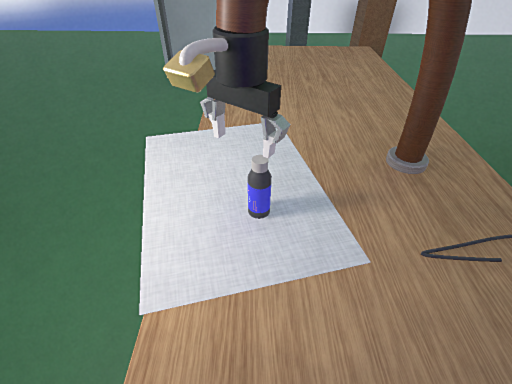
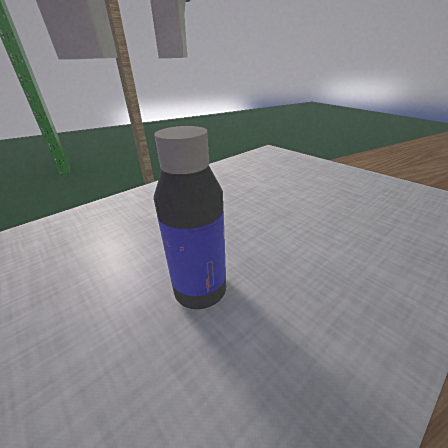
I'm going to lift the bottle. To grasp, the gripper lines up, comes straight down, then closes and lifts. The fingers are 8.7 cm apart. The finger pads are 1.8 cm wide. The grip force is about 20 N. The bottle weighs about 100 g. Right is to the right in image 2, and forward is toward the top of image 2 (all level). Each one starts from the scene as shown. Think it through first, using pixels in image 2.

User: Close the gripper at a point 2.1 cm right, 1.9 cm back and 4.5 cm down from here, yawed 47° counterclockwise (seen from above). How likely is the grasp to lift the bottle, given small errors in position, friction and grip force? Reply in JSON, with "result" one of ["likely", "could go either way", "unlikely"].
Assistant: Open fingertips: (155, 137) and (239, 174)
Their height above the table: 11.0 cm
Way in: clear.
The fingers overlap it by 1.1 cm from their tips.
Width at the pads: 2.7 cm
Once gripped, the pads press on it head-on.
Weight: about 100 g
Center of mass: (193, 234), 0.4 cm horizontally from the middle of where it's gripped
The pads can hold that.
Answer: {"result": "likely"}

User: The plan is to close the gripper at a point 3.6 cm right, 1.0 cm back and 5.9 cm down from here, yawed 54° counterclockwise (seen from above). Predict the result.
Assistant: Open fingertips: (175, 154) and (273, 188)
Their height above the table: 9.6 cm
Way in: clear.
The fingers overlap it by 2.5 cm from their tips.
They only catch its edge, so the first finger pushes it aside.
Answer: A finger catches its edge, and pushes it aside.

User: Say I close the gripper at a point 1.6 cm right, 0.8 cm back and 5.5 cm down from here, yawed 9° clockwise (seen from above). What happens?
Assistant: Open fingertips: (145, 194) and (209, 144)
Their height above the table: 9.9 cm
Way in: clear.
The fingers overlap it by 2.2 cm from their tips.
Width at the pads: 3.2 cm
Once gripped, the pads press on it about 15° from head-on.
Weight: about 100 g
Center of mass: (193, 234), 0.6 cm horizontally from the middle of where it's gripped
The pads can hold that.
Answer: It's held firmly, and lifts cleanly.

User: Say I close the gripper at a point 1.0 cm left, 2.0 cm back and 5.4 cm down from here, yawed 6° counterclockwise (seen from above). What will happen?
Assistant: Open fingertips: (103, 206) and (157, 147)
Their height above the table: 10.1 cm
Way in: clear.
Between the pads: nothing. They close 0.6 cm to the side of it.
Answer: The fingers miss it, and close on air.

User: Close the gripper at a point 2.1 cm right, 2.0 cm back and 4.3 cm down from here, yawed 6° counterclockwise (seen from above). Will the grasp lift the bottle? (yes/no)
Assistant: Open fingertips: (170, 181) and (198, 130)
Their height above the table: 11.2 cm
Way in: clear.
The fingers overlap it by 0.9 cm from their tips.
Width at the pads: 2.7 cm
Once gripped, the pads press on it head-on.
Weight: about 100 g
Center of mass: (193, 234), 0.3 cm horizontally from the middle of where it's gripped
The pads can hold that.
Answer: yes

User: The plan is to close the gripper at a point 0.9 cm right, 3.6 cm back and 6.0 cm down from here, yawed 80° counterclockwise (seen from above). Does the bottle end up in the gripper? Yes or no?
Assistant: Open fingertips: (101, 182) and (241, 201)
Their height above the table: 9.4 cm
Way in: clear.
The fingers overlap it by 2.7 cm from their tips.
They meet a corner or a slope.
That's too steep for friction to hold.
Answer: No
